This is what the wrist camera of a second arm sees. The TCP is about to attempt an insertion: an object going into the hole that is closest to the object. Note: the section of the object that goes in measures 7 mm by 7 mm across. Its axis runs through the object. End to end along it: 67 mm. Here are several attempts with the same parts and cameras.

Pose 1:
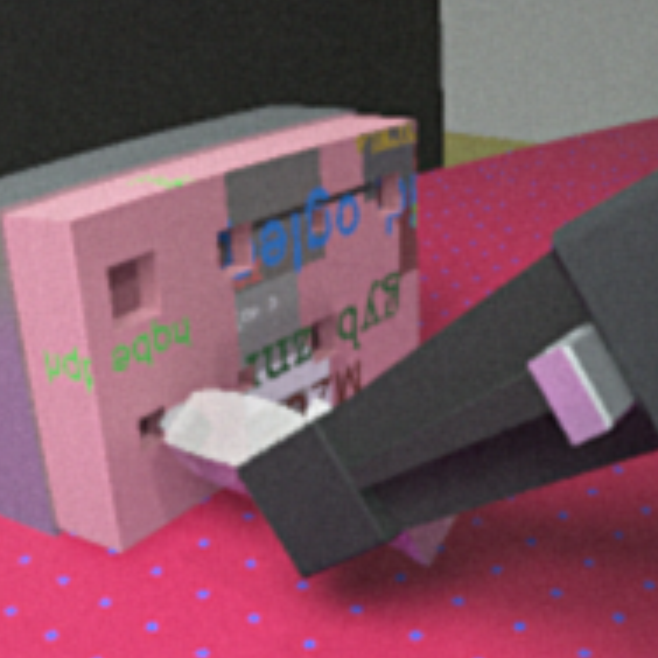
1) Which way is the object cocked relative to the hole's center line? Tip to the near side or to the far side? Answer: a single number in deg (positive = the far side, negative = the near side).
0
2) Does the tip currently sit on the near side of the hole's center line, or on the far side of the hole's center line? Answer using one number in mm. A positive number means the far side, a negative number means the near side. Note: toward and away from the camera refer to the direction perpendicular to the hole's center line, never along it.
+3.1
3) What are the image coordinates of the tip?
(167, 422)

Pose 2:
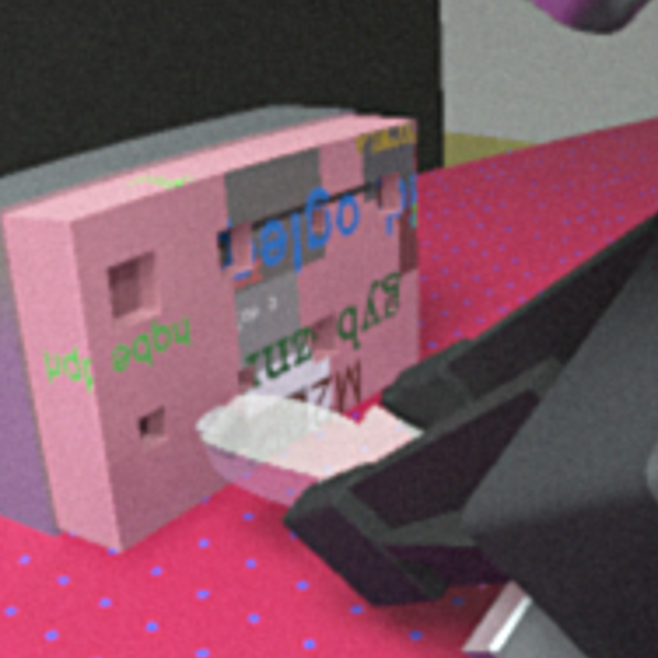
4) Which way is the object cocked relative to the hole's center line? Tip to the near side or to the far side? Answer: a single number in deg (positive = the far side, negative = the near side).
-1
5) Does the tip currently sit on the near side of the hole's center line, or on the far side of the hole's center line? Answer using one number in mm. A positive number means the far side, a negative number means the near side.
-2.6
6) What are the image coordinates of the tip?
(203, 426)

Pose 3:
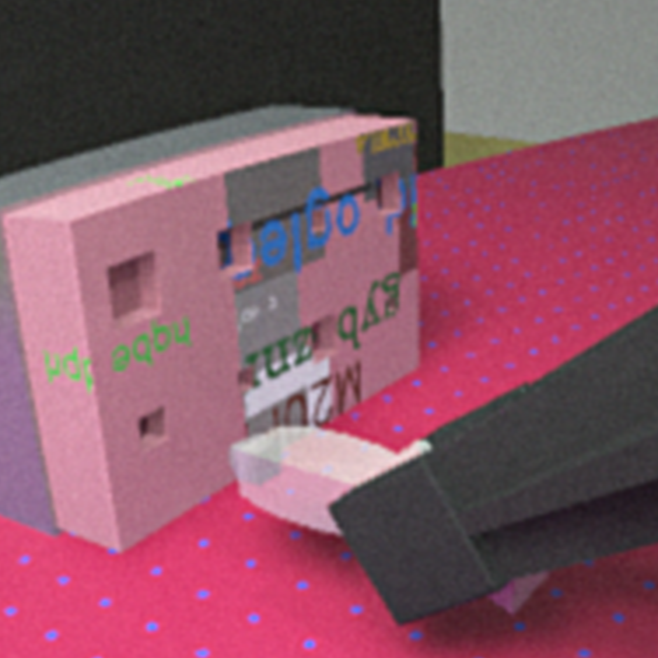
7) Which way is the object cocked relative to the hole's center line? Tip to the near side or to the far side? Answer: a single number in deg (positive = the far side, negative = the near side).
0
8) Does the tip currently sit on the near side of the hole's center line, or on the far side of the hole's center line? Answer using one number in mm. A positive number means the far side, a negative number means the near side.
0.0
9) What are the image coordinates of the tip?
(235, 452)
